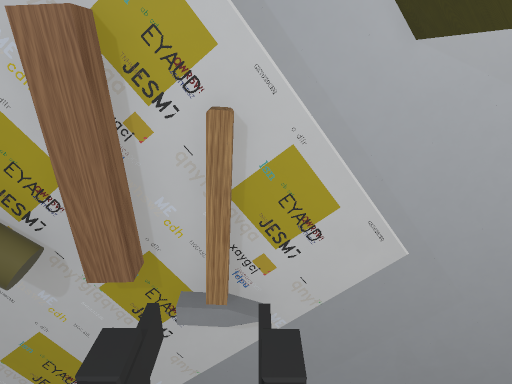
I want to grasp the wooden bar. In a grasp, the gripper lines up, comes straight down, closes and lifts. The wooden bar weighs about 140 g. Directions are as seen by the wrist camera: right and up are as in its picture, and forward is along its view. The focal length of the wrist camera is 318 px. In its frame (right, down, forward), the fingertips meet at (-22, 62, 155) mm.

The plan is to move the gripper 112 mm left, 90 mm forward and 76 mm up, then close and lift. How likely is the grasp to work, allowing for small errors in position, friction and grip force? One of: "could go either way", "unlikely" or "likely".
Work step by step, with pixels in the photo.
Open fingertips: (51, 173) and (111, 173)
Their height above the table: 15 mm
Way in: a finger hits the wooden bar at (112, 190).
Answer: unlikely
